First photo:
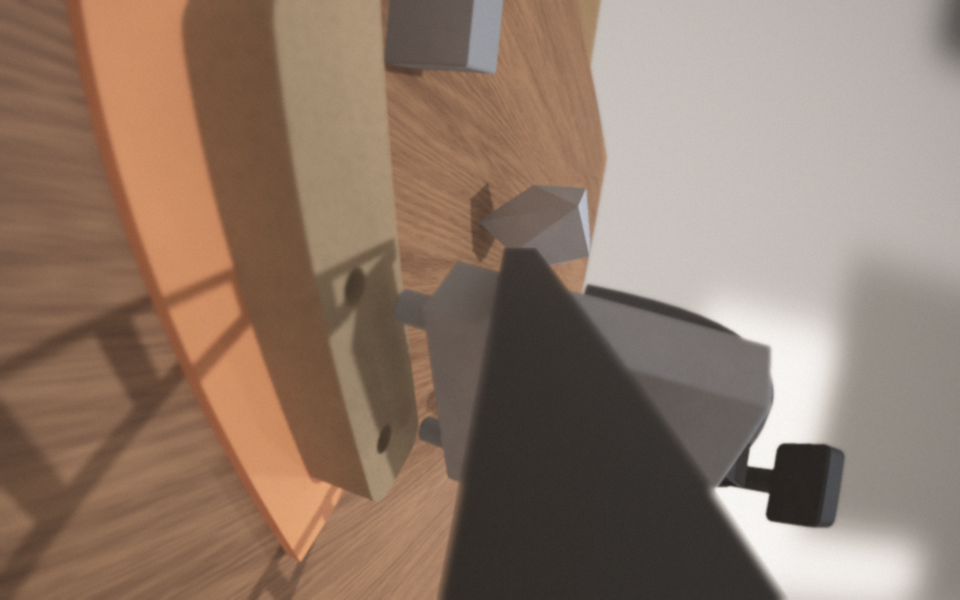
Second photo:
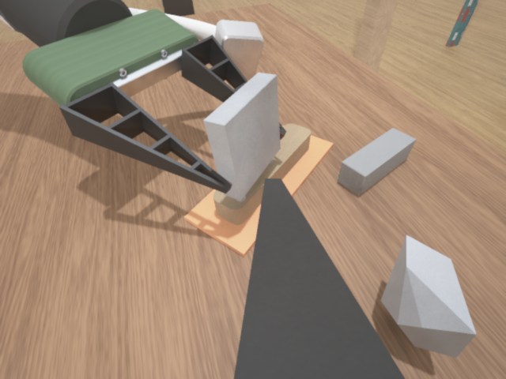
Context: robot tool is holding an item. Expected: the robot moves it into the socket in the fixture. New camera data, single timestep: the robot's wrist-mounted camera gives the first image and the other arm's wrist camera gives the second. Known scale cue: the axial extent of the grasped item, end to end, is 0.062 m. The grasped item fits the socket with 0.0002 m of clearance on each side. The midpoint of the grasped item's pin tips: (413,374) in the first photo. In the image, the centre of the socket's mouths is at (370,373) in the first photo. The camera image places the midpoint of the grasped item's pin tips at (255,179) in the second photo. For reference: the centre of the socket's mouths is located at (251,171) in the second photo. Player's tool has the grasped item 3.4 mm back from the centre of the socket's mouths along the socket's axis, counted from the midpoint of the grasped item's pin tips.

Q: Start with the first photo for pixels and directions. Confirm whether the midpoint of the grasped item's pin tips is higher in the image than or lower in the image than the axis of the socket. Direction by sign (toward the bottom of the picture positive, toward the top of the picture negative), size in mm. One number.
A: -2.2

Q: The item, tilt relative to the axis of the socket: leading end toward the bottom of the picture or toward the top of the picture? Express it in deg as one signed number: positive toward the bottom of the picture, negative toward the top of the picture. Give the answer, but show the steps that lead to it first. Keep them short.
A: Leading end at (413,374)
50 mm back along its center line: (654,452)
If it were straight, that would be at (658,435)
The difference has a component of 17.3 px toward the bottom of the picture
At about 5.36 px/mm, that's 17.3 / 5.36 = 3.2 mm
Its tail end leans asin(3.2 / 50) = 4° that way, so its leading end points toward the top of the picture
Answer: -4

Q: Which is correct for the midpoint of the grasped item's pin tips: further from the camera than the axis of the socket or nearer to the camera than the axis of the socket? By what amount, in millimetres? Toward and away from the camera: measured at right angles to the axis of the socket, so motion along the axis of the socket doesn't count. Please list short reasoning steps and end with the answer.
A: The first photo: leading end at (413,374), socket at (370,373)
The second photo: leading end at (255,179), socket at (251,171)
Let g be the gap along the axis, d the offset away from the first photo's camera, and s the offset downward in the first photo
s ≈ -2.2 mm
In the first photo it looks 8.4 mm out along the axis: 0.9 g + 0.43 d + 0.01 s = 8.4
In the second photo it looks -6.0 mm out along the axis: 0.73 g - 0.69 d - 0.03 s = -6.0
Solving: g = 3.4 mm, d = 12.4 mm
Answer: 12.4 mm further

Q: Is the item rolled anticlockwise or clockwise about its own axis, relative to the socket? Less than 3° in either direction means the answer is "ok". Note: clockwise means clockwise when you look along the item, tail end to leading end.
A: anticlockwise

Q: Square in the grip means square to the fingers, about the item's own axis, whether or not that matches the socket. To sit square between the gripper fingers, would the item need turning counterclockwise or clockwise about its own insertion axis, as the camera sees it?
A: Clockwise

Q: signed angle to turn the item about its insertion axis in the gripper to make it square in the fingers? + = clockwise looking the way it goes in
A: +6°

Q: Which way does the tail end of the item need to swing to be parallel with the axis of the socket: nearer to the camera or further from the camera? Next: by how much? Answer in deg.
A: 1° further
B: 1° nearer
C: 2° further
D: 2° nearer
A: C

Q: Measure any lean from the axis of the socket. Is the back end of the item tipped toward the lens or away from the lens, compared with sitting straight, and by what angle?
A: Toward the lens, 2°
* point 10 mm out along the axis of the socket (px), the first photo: (419,388)
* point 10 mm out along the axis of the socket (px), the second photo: (250,160)
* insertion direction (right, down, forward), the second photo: [0.04, 0.68, 0.73]
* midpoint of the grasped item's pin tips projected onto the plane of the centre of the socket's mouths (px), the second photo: (255,182)
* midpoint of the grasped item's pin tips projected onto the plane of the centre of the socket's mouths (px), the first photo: (398,370)

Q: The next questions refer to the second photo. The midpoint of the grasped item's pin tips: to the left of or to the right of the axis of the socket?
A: right

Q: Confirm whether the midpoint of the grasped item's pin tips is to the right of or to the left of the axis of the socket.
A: right
